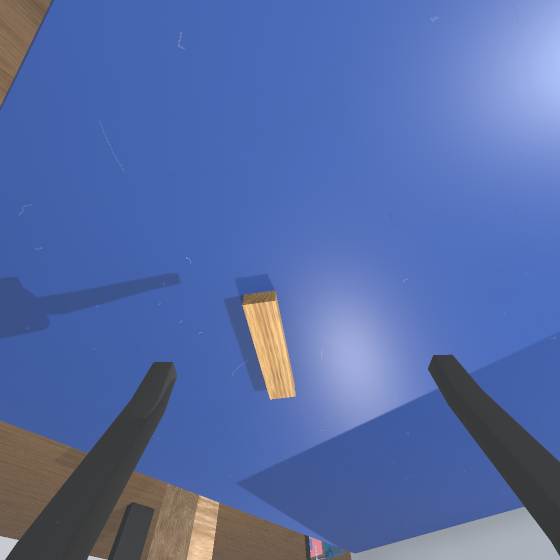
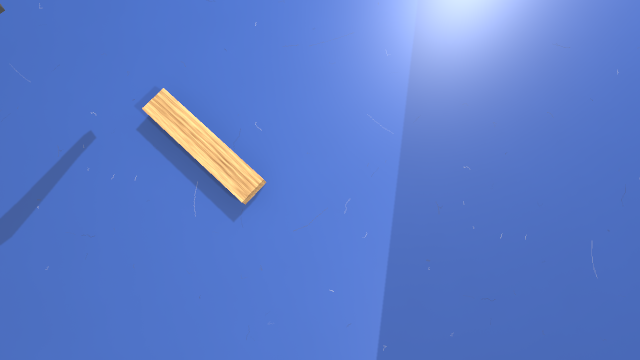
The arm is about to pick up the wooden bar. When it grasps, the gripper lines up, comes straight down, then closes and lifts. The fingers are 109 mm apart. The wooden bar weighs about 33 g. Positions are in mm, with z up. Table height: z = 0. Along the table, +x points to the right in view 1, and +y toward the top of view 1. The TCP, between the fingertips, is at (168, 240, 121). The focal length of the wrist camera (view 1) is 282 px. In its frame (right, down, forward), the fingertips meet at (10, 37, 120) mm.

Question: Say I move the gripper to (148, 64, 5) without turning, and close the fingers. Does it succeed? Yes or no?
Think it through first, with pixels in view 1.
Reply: Open fingertips: (219, 391) and (317, 388)
Their height above the table: 5 mm
Way in: clear.
The fingers overlap it by 10 mm from their tips.
Width at the pads: 27 mm
Once gripped, the pads press on it head-on.
Weight: about 33 g
Center of mass: (272, 350), 64 mm horizontally from the middle of where it's gripped
The pads can hold that.
Answer: Yes

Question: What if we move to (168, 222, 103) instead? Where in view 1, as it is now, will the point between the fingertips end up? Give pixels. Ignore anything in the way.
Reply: (298, 360)

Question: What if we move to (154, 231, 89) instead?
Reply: (271, 329)
